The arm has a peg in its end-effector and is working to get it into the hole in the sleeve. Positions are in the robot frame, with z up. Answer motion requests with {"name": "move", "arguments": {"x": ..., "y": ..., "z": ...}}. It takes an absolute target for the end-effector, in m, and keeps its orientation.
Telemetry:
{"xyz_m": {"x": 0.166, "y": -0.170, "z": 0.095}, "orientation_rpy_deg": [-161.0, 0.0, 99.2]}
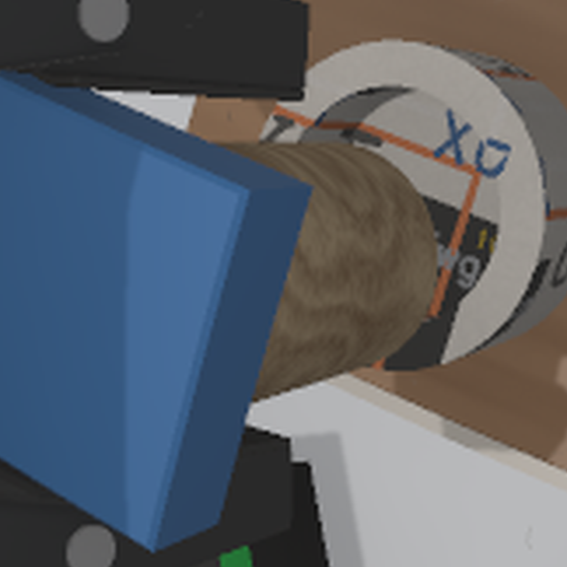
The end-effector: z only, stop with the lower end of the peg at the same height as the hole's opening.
{"name": "move", "arguments": {"x": 0.166, "y": -0.170, "z": 0.082}}
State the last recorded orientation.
[-161.0, 0.0, 99.2]
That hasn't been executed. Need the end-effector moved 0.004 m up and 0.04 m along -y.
{"name": "move", "arguments": {"x": 0.166, "y": -0.210, "z": 0.099}}
